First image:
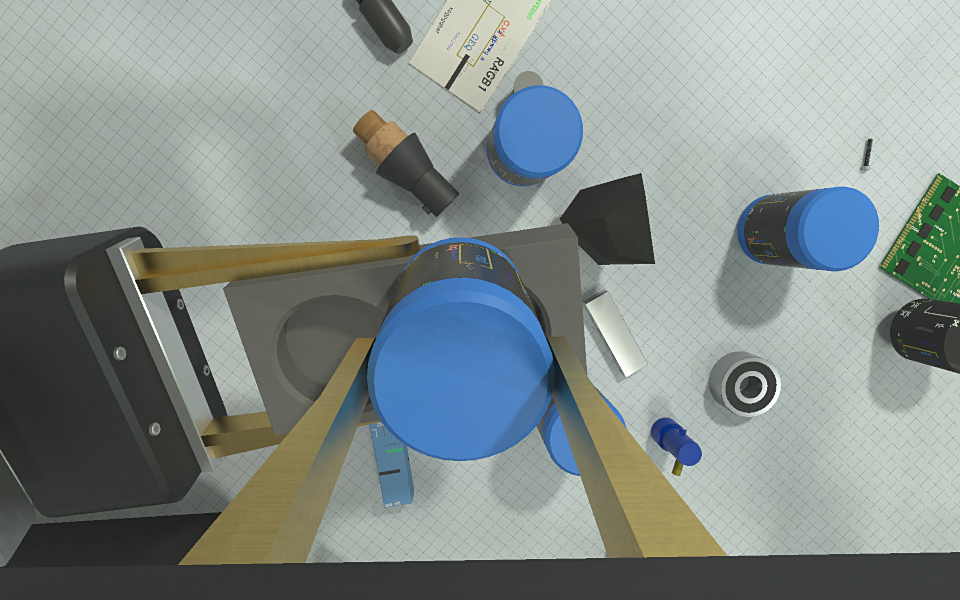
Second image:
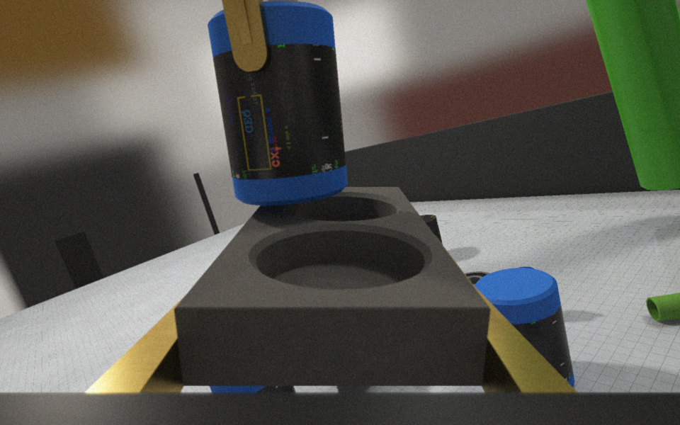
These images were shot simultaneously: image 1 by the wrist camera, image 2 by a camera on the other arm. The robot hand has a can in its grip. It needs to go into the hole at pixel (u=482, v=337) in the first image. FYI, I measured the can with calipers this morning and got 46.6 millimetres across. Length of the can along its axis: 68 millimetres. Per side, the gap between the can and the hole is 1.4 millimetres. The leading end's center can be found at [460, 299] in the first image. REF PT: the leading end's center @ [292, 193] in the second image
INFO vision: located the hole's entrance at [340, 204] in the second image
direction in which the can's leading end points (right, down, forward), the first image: [-0.04, -0.31, 0.95]
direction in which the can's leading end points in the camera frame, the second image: [0.09, 0.97, 0.24]
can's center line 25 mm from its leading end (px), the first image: [460, 323]
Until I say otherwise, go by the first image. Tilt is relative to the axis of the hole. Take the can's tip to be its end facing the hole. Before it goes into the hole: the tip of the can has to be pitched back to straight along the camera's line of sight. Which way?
Toward the lens
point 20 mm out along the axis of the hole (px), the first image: [485, 363]
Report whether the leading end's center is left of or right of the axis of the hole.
left
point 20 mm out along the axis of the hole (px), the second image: [340, 158]
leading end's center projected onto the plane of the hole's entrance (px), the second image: [293, 207]
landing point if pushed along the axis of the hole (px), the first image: [460, 293]
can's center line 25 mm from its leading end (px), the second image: [285, 132]
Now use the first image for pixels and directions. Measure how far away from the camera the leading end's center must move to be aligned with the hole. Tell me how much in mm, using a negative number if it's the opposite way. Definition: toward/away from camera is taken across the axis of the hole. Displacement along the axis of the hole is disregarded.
+19.4
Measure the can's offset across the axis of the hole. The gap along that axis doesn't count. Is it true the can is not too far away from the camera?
Yes
